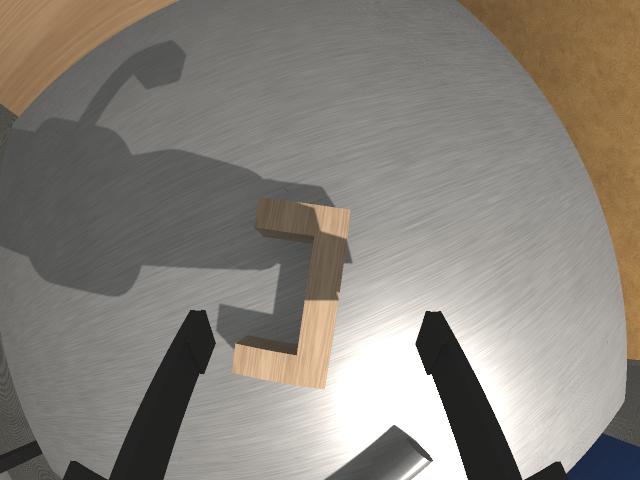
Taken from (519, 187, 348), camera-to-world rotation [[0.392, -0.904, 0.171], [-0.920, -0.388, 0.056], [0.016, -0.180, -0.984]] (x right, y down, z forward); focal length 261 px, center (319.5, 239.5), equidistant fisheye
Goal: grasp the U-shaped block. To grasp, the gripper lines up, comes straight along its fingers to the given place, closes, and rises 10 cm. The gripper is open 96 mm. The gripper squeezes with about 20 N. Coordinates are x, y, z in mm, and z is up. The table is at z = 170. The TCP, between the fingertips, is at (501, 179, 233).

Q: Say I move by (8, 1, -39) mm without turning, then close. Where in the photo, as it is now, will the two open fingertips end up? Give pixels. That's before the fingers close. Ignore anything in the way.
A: (240, 305) and (399, 305)

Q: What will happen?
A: It's held firmly, and lifts cleanly.
